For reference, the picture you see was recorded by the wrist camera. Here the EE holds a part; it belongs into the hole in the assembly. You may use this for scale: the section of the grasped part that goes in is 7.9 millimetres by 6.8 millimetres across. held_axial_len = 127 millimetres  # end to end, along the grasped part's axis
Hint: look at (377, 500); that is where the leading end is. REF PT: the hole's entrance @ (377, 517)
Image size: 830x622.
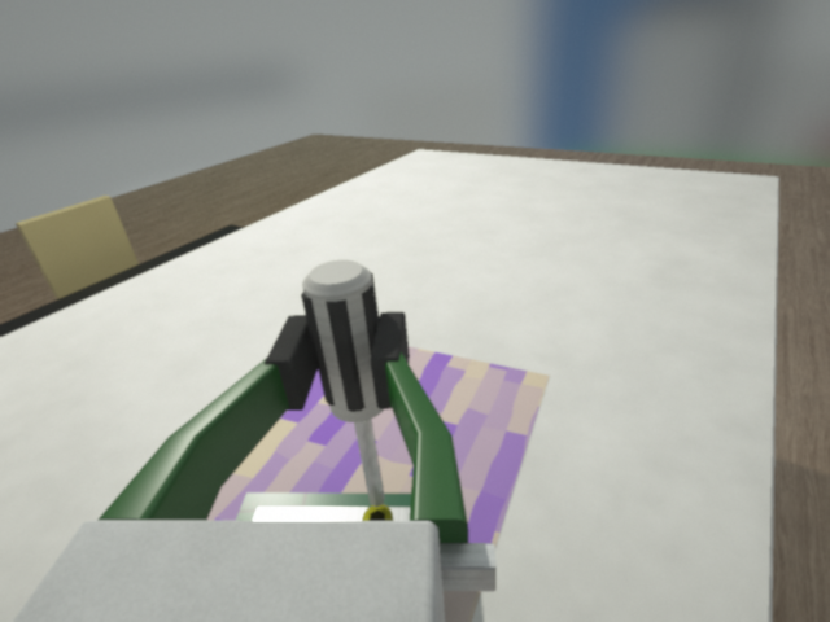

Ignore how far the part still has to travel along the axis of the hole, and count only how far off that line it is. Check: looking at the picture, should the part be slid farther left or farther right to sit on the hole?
Farther left

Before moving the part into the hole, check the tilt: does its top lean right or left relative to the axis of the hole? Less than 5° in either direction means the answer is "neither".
neither

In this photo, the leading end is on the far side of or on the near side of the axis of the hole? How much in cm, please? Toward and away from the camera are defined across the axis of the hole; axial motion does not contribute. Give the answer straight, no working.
0.5 cm to the far side

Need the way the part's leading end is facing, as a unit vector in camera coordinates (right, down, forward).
[0.07, 0.85, 0.53]

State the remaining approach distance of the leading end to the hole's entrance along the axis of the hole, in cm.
0.5 cm

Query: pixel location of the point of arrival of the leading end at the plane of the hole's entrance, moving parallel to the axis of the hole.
(378, 507)
